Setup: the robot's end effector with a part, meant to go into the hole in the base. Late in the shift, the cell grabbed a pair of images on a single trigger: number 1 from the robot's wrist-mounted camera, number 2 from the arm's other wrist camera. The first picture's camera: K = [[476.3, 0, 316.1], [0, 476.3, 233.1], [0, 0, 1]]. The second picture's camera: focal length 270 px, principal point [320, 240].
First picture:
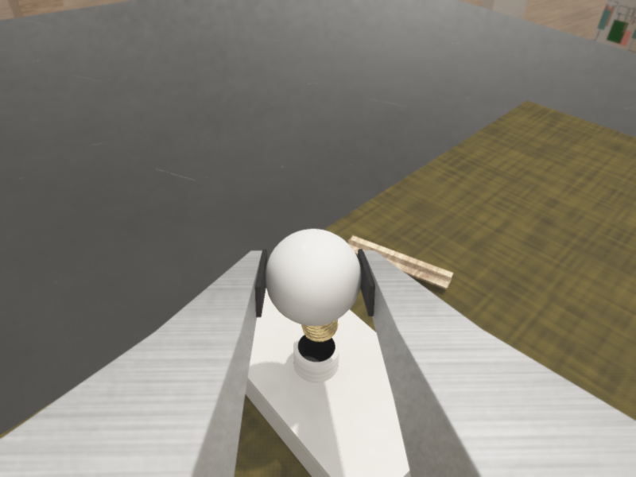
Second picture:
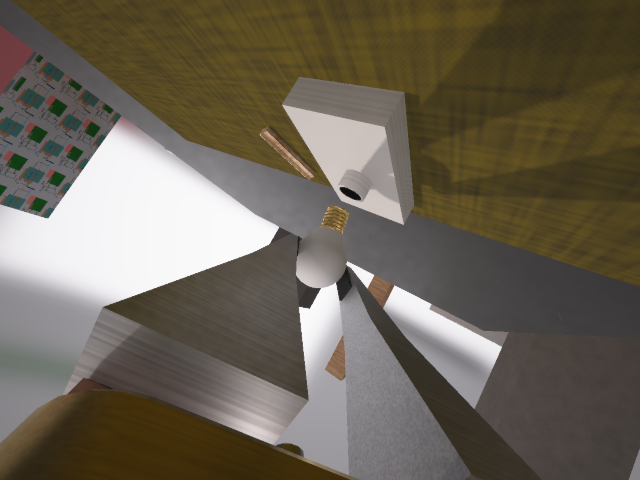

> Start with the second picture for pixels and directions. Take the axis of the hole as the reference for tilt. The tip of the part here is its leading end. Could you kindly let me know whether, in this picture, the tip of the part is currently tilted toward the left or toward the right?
The tip is tilted toward the left.

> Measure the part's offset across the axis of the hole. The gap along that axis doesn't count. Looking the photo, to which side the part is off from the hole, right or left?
Left

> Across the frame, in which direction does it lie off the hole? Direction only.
left

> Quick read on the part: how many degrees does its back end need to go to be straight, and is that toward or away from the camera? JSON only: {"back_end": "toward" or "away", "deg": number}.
{"back_end": "away", "deg": 9}

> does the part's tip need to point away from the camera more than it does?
no

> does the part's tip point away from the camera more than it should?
yes
